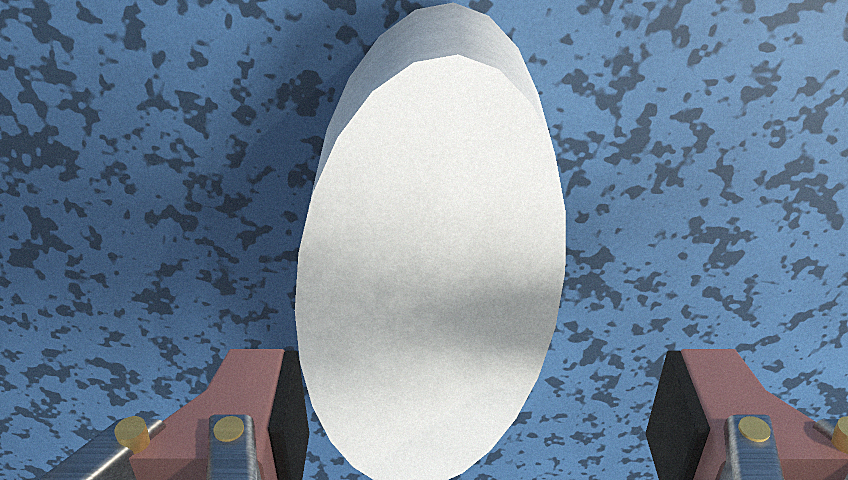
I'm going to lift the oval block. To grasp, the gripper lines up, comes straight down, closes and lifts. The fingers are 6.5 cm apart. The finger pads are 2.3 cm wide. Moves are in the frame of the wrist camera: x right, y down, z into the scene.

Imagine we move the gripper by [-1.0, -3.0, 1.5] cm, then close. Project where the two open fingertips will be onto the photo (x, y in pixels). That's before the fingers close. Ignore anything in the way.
[265, 230] and [582, 230]

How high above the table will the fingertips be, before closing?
1.2 cm

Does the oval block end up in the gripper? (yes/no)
yes
